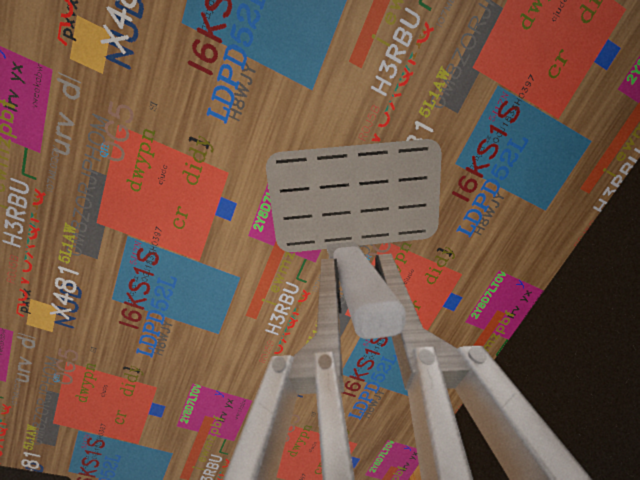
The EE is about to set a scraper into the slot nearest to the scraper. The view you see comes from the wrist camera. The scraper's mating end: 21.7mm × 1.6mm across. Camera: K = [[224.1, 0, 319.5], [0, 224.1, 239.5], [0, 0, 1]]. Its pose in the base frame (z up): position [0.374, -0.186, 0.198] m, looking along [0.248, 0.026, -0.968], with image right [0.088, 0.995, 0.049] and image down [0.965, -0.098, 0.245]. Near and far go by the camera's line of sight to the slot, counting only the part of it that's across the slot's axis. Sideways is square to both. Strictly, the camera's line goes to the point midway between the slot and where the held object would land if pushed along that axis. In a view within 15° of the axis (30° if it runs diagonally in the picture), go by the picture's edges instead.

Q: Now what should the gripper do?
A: It's lined up and straight, so push it straight in.
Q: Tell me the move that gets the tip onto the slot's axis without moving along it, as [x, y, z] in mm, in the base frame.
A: [0.0, 0.2, 0.0]
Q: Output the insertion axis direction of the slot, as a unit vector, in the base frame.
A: [0.00, 0.00, -1.00]
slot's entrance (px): [338, 239]
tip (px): [340, 243]
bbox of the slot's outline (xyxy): [324, 236, 352, 242]
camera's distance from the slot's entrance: 18.1 cm
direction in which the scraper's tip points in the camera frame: [-0.05, -0.25, 0.97]
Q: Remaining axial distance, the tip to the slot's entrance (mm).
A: Can't tell exactly at this size: roughly 9 to 28 mm. A closer look would settle it.
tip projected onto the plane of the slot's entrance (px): [338, 239]
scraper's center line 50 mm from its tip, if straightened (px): [352, 267]
